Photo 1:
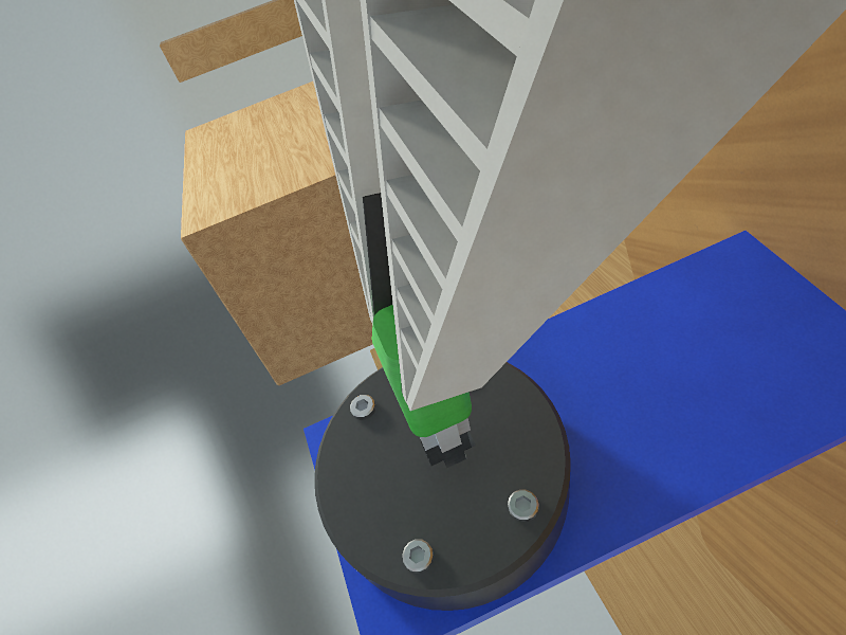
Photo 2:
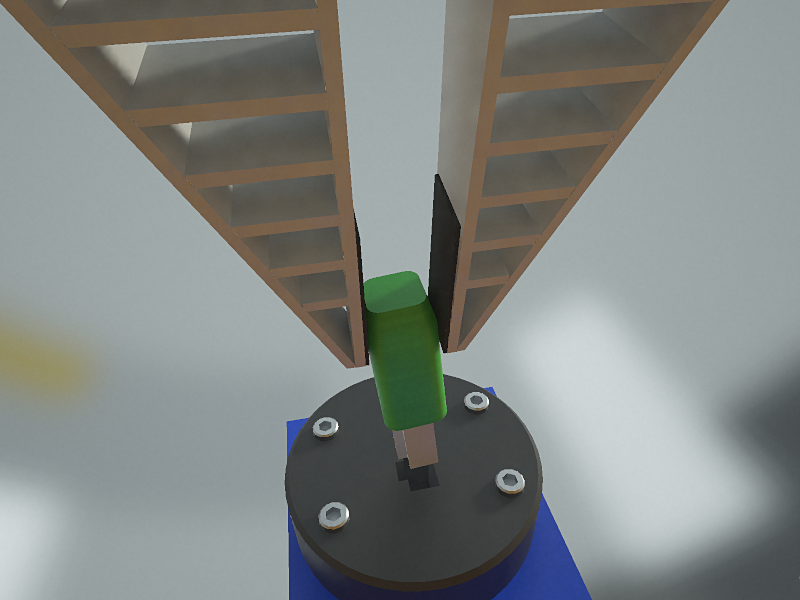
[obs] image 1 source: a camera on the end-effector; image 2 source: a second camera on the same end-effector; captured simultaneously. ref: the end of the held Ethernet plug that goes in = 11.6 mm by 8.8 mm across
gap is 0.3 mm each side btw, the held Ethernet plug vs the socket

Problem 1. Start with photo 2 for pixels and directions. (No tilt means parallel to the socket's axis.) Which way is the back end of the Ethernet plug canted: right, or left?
It's canted left.

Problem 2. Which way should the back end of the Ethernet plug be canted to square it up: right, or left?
It should be canted right.

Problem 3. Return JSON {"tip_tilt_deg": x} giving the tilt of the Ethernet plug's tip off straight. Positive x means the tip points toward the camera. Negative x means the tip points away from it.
{"tip_tilt_deg": -1.5}
